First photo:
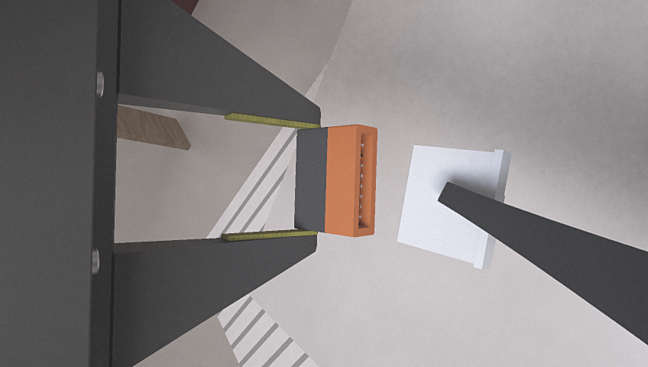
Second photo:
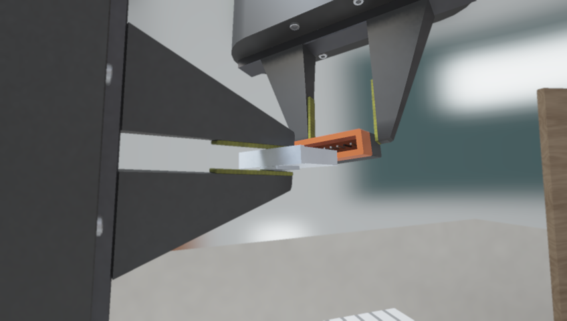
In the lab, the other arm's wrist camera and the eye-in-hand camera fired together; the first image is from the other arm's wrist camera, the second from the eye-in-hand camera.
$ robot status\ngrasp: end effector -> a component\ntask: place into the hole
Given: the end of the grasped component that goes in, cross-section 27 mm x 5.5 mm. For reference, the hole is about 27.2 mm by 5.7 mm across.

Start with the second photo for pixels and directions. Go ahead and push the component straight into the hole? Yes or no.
No. Tilt the component's back end 7° toward the viewer, pivoting on its leading end. Twist it 4° anticlockwise, as seen from its back end. Shift the component 6.3 mm toward the top of the picture and 1.5 mm toward the viewer. Then push it straight in.
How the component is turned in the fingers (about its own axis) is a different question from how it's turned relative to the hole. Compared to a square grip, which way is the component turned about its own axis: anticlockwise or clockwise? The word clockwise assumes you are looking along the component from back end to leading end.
Anticlockwise
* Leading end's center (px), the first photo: (409, 193)
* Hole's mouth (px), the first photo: (365, 181)
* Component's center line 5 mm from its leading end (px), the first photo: (425, 196)
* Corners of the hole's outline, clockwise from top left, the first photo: (361, 133), (372, 135), (370, 227), (358, 228)
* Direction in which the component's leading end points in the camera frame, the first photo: [-0.72, -0.14, 0.68]
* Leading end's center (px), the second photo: (308, 160)
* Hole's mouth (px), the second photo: (325, 147)
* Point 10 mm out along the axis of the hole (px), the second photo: (315, 145)
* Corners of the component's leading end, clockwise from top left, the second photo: (281, 156), (337, 150), (337, 165), (282, 169)
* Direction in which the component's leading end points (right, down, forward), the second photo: [0.64, 0.05, 0.77]
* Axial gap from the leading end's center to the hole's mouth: 11.1 mm
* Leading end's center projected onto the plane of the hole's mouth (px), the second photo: (320, 161)
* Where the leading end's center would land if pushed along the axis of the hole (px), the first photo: (376, 192)
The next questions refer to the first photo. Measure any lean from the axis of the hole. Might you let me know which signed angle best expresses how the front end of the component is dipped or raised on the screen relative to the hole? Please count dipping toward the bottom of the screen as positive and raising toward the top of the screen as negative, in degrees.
-7°
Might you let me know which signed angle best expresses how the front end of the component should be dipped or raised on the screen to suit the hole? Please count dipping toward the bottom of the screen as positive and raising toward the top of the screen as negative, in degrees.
+7°
